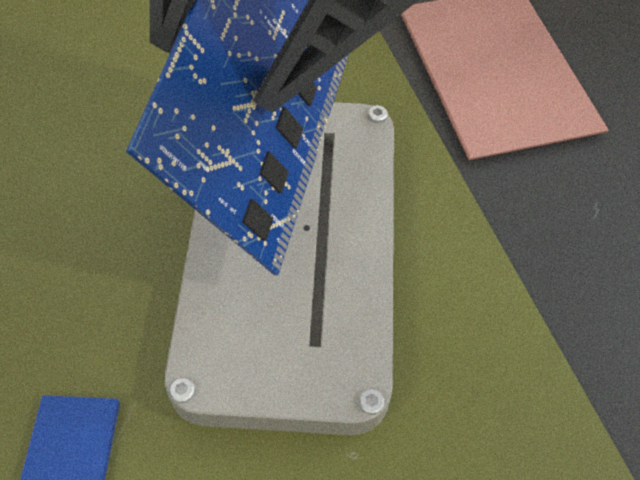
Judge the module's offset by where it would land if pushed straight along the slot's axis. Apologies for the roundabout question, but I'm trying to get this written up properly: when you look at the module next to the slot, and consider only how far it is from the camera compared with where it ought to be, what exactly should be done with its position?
Move it closer to the camera
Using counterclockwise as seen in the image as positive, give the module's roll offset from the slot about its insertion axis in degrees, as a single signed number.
-14
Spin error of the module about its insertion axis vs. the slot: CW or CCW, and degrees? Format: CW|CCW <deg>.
CW 14
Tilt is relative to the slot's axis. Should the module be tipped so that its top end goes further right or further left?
right
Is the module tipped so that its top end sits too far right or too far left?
left
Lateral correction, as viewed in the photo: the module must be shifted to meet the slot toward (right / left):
Right
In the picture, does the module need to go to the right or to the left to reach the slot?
It needs to go to the right.
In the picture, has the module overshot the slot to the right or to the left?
It has overshot to the left.
